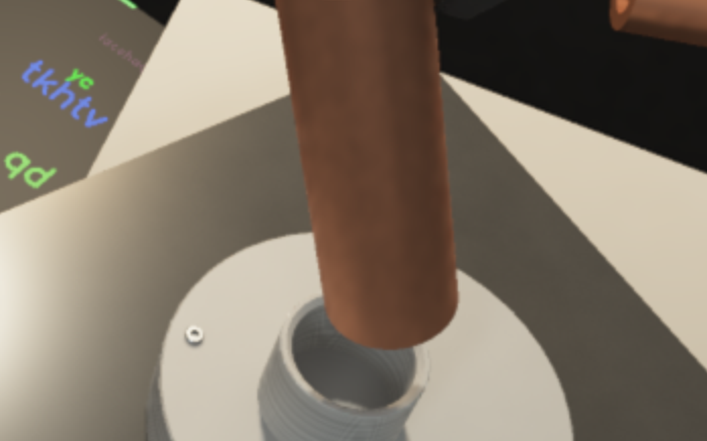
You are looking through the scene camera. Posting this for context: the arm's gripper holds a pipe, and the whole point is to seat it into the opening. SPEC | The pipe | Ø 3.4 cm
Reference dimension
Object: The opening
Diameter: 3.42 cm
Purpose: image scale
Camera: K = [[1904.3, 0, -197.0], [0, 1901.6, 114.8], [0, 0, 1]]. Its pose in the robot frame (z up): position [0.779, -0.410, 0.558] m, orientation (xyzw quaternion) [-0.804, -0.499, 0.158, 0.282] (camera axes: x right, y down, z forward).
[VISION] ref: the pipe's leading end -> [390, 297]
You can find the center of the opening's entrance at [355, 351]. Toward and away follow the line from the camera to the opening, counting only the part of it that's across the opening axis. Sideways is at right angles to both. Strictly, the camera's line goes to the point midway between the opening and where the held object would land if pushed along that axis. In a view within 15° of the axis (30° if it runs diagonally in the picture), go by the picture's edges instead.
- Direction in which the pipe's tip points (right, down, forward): [0.28, 0.69, 0.67]
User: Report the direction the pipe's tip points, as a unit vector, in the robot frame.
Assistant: [0.26, 0.22, -0.94]
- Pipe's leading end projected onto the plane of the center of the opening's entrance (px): [363, 350]
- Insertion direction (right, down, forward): [-0.03, 0.61, 0.79]
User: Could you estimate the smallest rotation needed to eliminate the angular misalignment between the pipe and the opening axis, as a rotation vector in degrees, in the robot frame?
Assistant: [-13, 15, 0]
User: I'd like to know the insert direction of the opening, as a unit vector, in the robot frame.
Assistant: [0.00, 0.00, -1.00]
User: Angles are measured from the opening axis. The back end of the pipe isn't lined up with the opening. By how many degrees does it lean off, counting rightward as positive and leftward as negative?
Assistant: -19°
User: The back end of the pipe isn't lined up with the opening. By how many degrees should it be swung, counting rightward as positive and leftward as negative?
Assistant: +19°
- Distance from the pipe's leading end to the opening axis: 2.4 mm
